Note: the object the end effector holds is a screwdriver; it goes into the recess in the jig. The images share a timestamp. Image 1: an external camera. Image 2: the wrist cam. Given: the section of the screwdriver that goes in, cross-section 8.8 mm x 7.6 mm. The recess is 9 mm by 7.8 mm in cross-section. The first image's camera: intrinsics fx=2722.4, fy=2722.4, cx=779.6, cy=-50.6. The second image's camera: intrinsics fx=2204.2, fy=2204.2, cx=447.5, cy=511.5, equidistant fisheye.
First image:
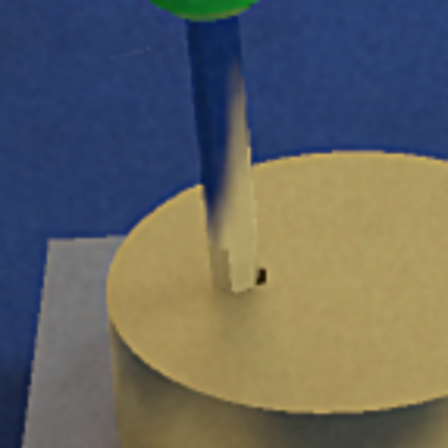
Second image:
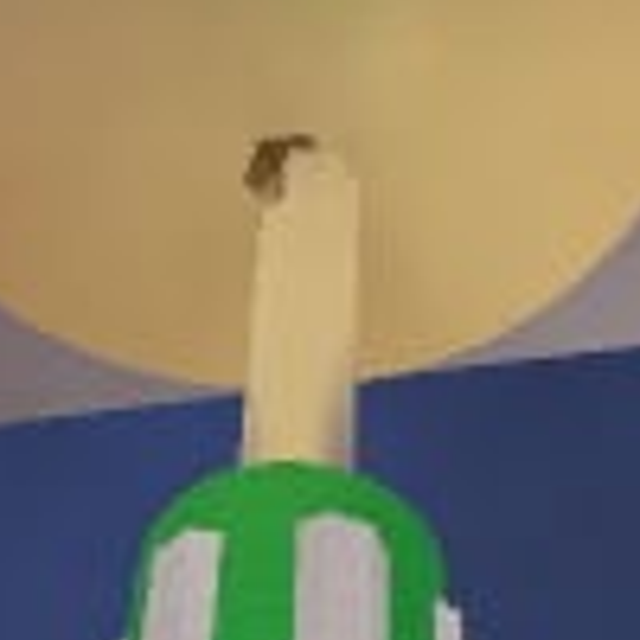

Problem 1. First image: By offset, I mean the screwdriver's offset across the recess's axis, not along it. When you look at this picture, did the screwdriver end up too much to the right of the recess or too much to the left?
left

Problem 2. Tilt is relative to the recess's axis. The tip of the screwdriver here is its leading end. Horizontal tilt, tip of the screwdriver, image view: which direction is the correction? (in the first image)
Left

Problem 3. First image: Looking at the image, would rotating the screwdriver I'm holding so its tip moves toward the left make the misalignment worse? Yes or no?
No

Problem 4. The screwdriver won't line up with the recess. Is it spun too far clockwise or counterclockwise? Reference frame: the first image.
It's spun 7.9° too far clockwise.

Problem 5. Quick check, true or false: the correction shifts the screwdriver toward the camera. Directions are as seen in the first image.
False

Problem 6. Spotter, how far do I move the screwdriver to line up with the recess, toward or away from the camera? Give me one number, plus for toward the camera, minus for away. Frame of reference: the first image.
-1.8 mm
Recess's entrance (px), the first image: (243,276)
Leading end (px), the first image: (236,281)
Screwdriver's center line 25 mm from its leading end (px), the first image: (225,162)
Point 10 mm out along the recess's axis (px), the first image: (240,229)
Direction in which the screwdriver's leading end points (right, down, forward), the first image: [-0.02, 0.88, 0.47]
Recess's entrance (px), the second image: (290,174)
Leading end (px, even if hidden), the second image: (311,183)
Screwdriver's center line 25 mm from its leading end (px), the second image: (304,322)
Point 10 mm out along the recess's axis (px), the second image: (283,222)
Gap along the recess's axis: 0.3 mm
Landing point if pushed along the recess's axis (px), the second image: (312,182)
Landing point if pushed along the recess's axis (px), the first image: (236,283)

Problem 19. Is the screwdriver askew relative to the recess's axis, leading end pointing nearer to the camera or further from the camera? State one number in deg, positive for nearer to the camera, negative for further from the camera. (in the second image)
+1.5
